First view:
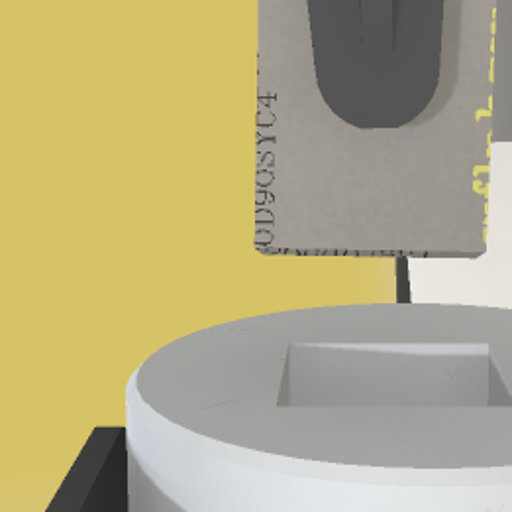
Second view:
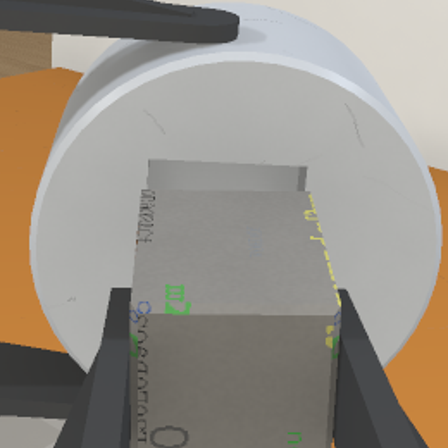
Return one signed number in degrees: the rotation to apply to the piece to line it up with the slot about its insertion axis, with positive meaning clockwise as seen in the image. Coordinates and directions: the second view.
2
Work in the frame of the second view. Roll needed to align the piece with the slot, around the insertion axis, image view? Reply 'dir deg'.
cw 2
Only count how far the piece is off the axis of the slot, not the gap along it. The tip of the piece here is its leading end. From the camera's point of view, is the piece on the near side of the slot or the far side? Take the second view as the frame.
The near side.
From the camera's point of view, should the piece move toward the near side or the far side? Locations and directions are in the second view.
Toward the far side.
